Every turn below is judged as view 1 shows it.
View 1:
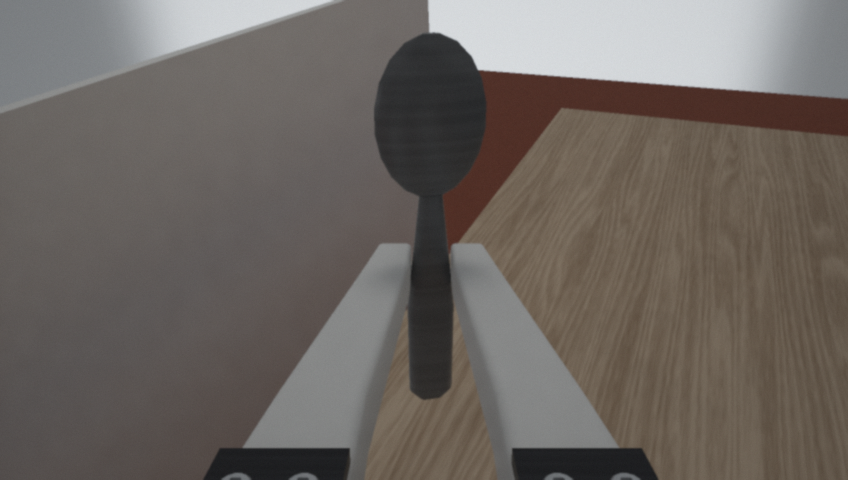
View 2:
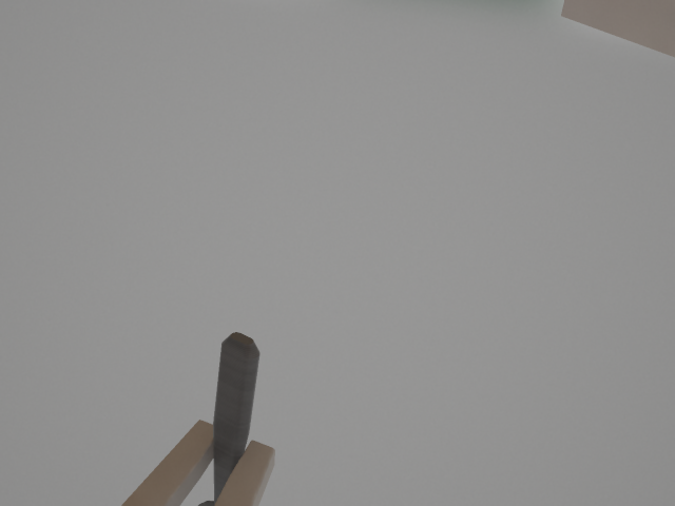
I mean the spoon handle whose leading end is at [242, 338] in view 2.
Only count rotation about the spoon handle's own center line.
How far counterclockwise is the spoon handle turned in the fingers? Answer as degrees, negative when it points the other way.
10
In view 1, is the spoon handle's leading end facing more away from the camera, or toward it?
Away
